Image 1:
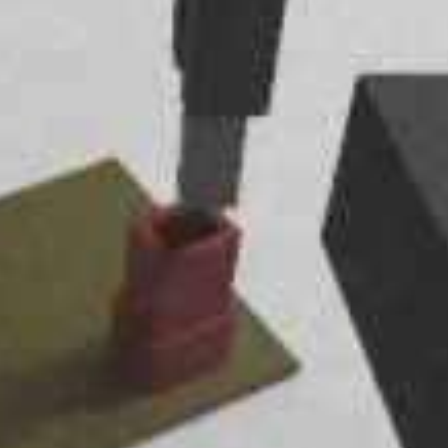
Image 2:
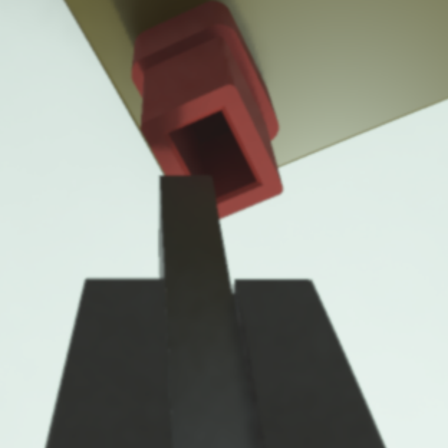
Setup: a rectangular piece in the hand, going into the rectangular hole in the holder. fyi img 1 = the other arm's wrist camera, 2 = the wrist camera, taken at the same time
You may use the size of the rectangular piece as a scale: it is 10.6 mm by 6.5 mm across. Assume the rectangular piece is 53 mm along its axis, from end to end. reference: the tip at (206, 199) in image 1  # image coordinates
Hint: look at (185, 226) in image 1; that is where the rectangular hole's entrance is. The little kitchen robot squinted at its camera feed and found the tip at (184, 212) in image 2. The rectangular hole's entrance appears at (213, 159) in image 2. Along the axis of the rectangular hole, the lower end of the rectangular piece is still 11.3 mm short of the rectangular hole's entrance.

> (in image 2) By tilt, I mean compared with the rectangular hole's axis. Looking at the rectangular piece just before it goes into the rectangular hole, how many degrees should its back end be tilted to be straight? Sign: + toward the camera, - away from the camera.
-2°
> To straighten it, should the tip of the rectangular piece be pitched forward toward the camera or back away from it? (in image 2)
The tip should be pitched forward toward the camera.
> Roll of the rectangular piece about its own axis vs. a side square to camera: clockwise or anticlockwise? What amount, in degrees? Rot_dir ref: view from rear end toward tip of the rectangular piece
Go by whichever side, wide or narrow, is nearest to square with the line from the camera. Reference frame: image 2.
7° clockwise
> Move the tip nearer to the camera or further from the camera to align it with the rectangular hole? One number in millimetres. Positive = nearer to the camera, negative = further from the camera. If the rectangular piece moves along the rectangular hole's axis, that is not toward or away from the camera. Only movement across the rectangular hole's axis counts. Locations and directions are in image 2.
+1.8
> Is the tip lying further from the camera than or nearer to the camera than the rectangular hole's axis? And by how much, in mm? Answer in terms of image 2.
1.8 mm further
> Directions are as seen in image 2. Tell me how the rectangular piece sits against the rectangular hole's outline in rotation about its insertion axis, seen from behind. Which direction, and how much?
Clockwise, 27 degrees
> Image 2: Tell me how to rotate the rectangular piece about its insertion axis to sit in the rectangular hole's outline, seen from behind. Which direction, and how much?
Counterclockwise, 27 degrees
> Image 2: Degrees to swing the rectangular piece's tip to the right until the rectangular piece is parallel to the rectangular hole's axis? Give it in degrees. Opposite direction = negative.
+2
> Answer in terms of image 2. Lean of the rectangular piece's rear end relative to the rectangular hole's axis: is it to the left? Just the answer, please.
no
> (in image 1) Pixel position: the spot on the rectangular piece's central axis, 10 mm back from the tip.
(210, 158)
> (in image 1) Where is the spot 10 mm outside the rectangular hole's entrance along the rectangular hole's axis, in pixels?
(190, 189)
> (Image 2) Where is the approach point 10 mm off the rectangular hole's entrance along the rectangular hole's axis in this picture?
(217, 192)
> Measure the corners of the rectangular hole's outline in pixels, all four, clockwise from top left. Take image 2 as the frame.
(167, 134), (221, 110), (257, 183), (205, 205)
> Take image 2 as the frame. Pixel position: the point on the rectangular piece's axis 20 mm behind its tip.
(192, 297)
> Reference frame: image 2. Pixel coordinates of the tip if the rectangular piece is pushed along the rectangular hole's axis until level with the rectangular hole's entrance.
(182, 173)
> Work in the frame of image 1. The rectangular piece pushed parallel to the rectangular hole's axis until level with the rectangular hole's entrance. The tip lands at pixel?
(199, 241)
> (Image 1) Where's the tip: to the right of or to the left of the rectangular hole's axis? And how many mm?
3.1 mm right
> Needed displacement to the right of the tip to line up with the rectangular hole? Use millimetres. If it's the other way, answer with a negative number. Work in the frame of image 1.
-3.1
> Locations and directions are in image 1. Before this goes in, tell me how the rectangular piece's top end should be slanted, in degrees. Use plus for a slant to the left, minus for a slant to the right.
-2°
